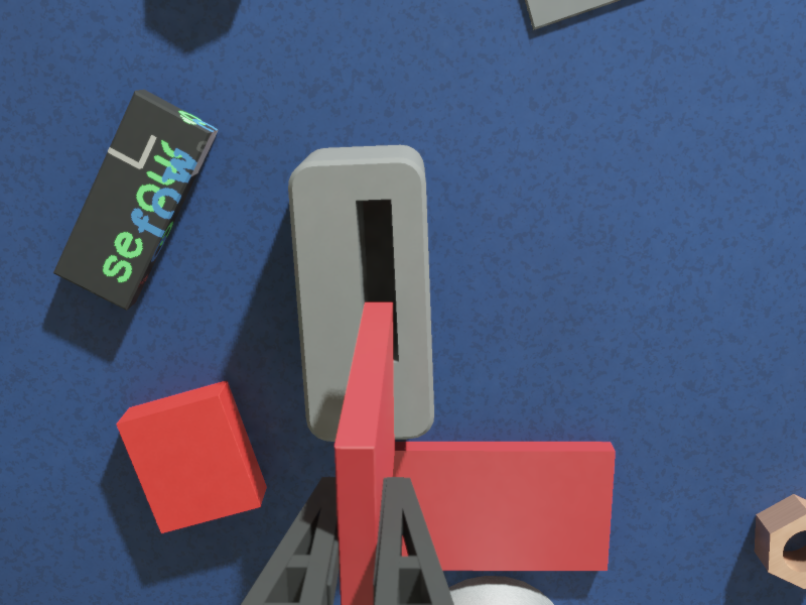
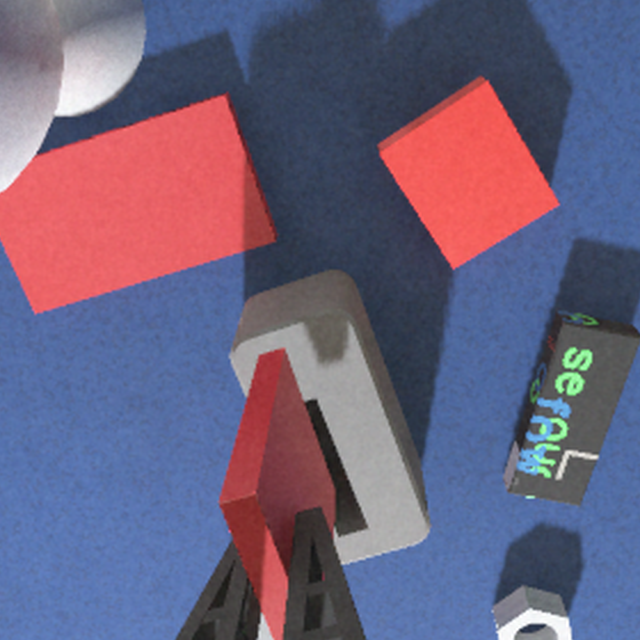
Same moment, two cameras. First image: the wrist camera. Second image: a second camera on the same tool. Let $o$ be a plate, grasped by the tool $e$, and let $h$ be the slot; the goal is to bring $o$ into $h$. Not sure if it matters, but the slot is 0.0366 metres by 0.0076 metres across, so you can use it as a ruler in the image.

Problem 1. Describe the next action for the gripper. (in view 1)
Tilt the plate's rear end 4° to the near side, pivoting on its tip. Roll it 2° counterclockwise, as seen from its rear end. Shift the plate 3.0 mm left and 18.1 mm to the near side. Then push it straight in.
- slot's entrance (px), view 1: (377, 283)
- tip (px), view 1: (380, 379)
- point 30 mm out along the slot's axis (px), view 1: (371, 323)
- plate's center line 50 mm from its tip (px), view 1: (363, 508)
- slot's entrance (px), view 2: (327, 469)
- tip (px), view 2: (298, 423)
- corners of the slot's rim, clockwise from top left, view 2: (284, 407), (316, 397), (368, 528), (338, 537)
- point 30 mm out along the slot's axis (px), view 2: (324, 547)
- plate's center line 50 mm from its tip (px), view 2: (281, 553)
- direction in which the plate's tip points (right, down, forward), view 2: [0.03, -0.33, 0.94]
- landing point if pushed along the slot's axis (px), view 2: (300, 402)
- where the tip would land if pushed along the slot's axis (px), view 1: (381, 363)
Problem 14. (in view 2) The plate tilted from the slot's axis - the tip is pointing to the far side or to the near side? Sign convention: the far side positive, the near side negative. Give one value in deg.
4
